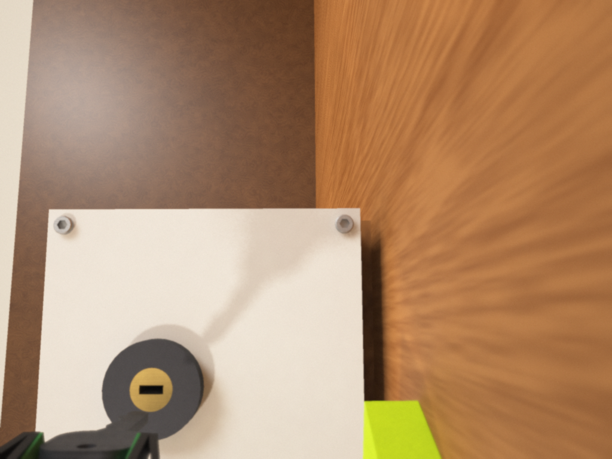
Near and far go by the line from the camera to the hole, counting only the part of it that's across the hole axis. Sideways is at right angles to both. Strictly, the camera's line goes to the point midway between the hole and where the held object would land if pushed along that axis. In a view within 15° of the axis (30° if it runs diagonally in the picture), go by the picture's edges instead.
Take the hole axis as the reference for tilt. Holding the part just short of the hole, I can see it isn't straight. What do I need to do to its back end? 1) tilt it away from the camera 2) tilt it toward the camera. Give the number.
1

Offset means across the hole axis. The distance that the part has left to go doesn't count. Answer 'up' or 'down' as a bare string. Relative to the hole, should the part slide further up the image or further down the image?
up

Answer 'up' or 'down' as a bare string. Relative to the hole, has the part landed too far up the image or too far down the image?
down
